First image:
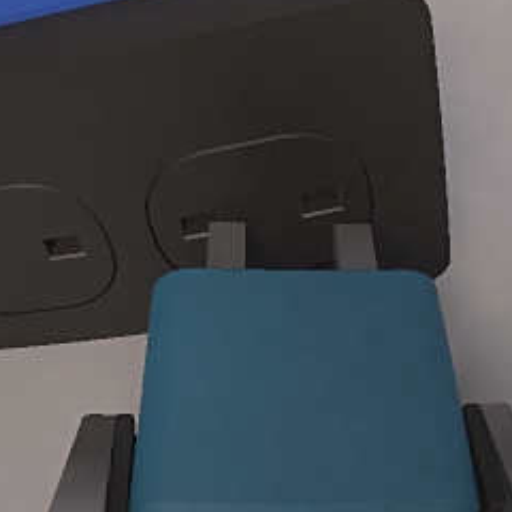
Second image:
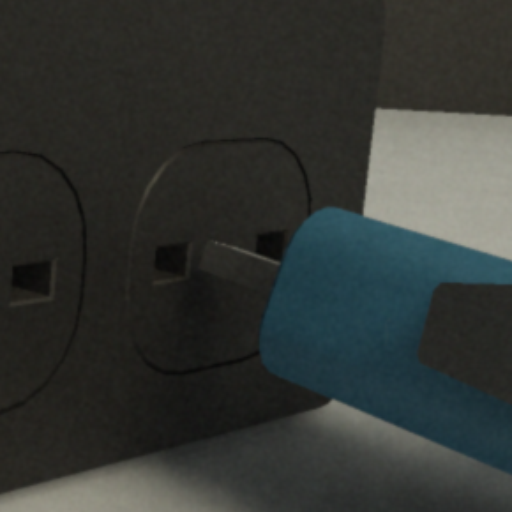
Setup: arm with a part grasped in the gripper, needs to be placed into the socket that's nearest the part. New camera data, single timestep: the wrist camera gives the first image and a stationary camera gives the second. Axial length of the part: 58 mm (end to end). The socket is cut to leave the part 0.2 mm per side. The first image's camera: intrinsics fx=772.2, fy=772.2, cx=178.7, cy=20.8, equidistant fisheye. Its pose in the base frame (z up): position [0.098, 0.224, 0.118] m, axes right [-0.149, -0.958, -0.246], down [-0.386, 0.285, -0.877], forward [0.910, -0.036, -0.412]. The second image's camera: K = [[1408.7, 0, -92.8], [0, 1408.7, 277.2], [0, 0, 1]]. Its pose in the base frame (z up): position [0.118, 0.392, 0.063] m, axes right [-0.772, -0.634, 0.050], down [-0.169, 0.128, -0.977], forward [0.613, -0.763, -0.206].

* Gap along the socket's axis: 3.3 mm

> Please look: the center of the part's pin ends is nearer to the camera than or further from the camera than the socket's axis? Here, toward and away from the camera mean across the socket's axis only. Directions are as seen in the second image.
Further

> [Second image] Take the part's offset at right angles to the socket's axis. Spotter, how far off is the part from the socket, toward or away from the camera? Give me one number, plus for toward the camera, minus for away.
-4.9 mm
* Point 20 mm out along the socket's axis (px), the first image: [267, 294]

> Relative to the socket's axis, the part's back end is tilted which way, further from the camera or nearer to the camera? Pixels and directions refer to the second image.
Nearer
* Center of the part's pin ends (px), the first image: [289, 229]
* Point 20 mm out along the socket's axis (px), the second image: [350, 283]

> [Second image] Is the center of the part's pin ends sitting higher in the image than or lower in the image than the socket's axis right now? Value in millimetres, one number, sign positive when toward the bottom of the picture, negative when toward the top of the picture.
+0.7

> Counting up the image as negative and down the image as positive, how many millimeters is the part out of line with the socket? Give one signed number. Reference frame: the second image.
+0.7 mm
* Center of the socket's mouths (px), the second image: [223, 255]
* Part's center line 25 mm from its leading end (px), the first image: [295, 345]
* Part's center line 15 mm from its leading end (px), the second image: [351, 301]

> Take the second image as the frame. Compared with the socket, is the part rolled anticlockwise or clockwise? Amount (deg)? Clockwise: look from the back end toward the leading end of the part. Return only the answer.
Clockwise, 14 degrees

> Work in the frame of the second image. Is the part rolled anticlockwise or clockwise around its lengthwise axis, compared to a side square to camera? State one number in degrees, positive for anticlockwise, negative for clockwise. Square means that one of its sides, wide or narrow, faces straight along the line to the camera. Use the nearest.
+3
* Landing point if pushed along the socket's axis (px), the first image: [287, 217]
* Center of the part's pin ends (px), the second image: [262, 269]
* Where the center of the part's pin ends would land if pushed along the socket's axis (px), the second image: [242, 265]
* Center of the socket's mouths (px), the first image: [260, 214]

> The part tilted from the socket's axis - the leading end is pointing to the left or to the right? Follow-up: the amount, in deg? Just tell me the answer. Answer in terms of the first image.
Right, 3 degrees

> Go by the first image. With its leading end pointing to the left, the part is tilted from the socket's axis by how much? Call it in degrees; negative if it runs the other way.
-3
